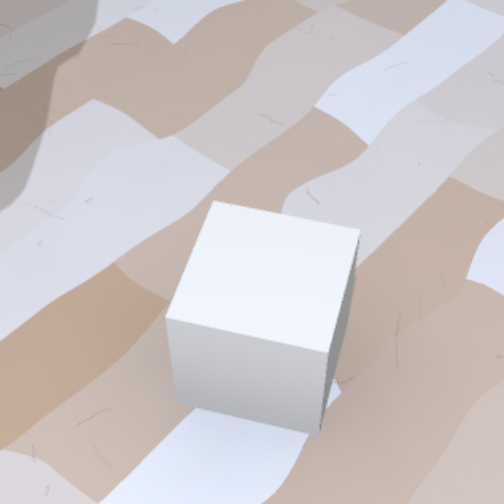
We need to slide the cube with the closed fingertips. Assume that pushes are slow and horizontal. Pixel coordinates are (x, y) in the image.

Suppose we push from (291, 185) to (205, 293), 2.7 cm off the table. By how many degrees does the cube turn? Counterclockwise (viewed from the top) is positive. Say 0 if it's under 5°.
35
